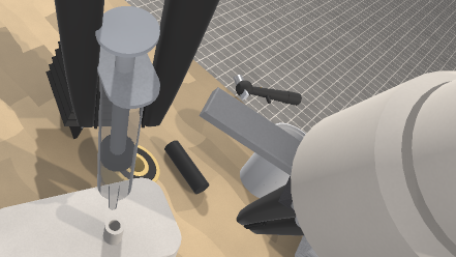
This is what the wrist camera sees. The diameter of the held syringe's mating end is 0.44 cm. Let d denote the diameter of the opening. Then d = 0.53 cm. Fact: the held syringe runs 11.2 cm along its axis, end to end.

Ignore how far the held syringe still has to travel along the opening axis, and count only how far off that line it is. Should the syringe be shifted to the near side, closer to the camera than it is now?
Yes

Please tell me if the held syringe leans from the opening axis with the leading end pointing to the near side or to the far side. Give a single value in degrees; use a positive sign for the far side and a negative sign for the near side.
6

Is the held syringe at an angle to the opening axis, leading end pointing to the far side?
yes

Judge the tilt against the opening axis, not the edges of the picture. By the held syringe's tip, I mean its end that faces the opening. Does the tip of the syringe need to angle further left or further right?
Further left

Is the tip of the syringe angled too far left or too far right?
Too far right

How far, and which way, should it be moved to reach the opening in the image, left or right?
2.2 mm right

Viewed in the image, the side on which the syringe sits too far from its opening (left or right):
Left

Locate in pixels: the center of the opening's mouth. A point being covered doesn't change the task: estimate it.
x=114, y=225

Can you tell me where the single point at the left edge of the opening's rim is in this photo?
x=108, y=224

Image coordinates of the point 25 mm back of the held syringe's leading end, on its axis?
x=114, y=180

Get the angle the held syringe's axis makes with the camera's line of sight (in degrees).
24

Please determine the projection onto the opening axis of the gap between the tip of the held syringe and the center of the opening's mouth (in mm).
10.8

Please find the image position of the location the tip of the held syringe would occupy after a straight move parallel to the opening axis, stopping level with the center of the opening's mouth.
x=110, y=218

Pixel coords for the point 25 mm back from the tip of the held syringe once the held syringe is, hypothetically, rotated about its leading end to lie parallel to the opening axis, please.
x=117, y=174

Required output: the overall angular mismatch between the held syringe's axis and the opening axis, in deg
6
